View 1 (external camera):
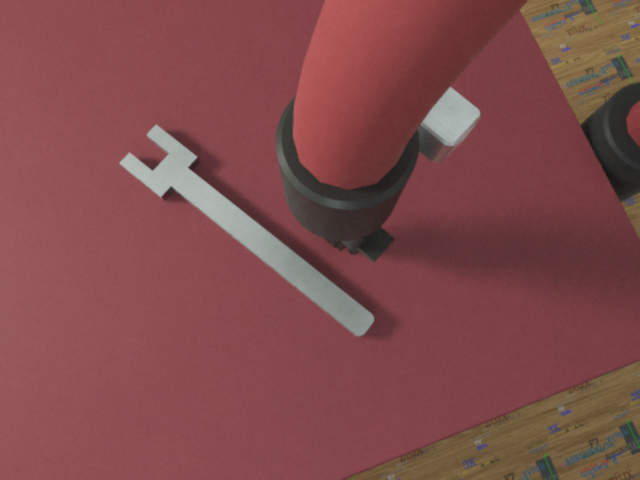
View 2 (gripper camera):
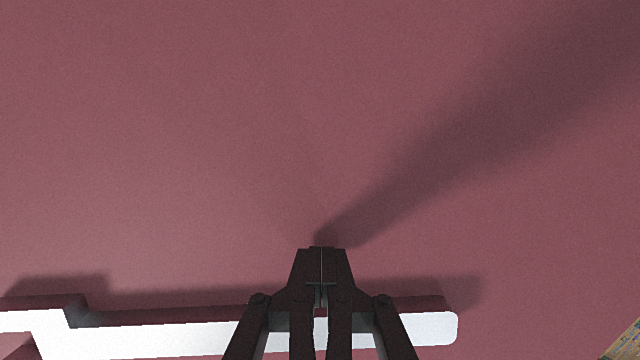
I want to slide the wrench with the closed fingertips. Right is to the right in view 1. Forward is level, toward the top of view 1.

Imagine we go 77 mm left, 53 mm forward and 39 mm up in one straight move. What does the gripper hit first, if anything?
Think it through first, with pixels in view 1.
Path of the gripper's tip: [333, 238] to [240, 163]
Height above the table: 5 mm to 44 mm
Nothing is in the way.
Answer: Nothing
